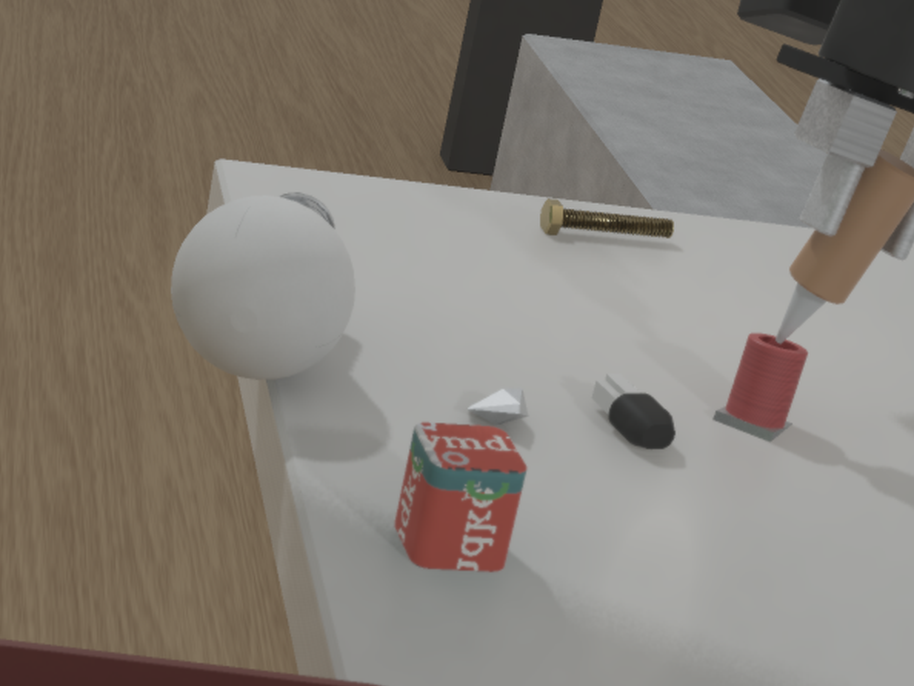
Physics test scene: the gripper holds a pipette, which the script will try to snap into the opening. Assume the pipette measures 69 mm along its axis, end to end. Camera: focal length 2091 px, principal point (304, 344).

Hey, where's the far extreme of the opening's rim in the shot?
(779, 339)
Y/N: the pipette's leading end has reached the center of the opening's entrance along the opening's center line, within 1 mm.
Yes
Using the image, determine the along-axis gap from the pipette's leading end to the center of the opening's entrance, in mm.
0.5
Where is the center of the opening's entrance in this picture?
(778, 343)
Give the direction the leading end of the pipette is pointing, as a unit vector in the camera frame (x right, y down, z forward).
[-0.47, 0.81, 0.36]
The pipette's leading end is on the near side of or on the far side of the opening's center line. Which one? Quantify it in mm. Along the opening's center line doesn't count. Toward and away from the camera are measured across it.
Unclear from this view: probably between 8.0 mm to the near side and 3.0 mm to the far side. A closer look or another angle would help.
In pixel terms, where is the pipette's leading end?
(778, 341)
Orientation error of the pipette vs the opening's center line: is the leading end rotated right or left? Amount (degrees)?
16° left
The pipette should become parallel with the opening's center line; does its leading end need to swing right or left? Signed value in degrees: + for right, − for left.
16
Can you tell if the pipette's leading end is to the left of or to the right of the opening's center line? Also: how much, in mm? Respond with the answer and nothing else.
0.3 mm left
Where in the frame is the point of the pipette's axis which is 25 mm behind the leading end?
(821, 278)
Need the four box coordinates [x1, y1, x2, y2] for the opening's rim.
[758, 335, 798, 350]
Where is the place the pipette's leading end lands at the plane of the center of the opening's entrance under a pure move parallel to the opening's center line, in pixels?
(777, 342)
